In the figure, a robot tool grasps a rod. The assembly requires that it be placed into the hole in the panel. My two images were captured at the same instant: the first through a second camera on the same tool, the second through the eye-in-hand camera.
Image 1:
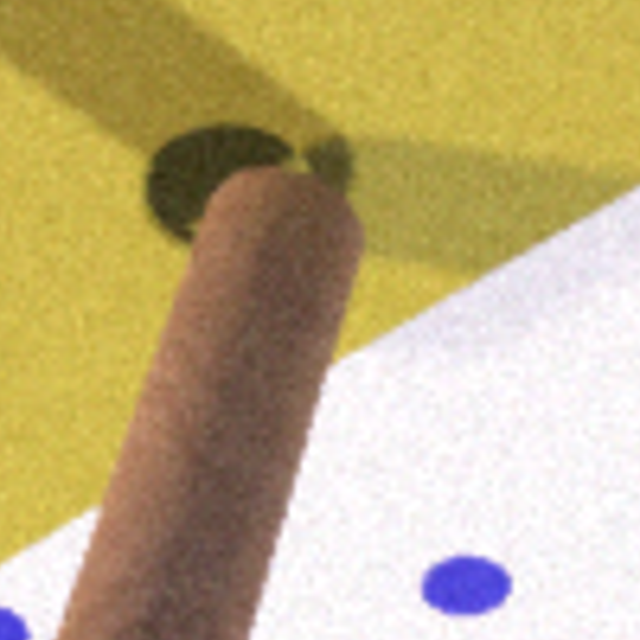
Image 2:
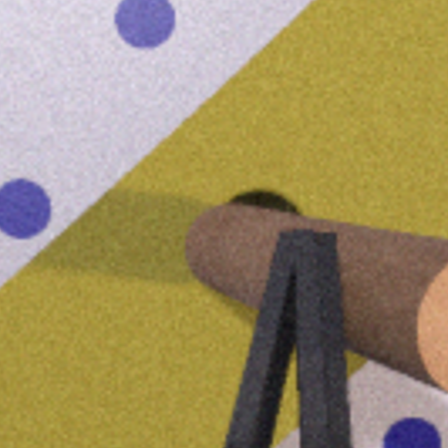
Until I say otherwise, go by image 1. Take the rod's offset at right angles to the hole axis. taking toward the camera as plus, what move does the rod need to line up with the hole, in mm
-0.9 mm
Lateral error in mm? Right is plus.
3.9 mm
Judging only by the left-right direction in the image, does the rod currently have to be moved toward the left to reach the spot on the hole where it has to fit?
Yes
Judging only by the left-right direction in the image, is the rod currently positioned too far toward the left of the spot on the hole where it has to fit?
No
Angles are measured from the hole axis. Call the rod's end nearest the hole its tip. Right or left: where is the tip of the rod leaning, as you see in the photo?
right
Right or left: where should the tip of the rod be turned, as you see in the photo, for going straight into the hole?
left
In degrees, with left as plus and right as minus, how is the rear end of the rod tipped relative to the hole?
+11°
